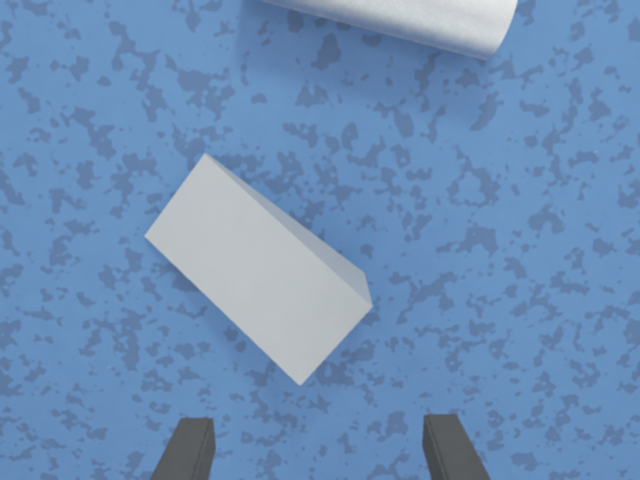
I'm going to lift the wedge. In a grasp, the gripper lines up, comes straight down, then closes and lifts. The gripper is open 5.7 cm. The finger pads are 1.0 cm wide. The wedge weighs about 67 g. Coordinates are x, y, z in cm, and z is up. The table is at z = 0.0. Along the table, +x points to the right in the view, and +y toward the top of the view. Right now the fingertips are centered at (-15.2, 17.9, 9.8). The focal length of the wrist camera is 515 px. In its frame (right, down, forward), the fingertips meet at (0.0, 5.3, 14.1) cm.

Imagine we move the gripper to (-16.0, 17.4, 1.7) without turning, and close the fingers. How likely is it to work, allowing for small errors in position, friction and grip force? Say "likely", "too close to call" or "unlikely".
unlikely
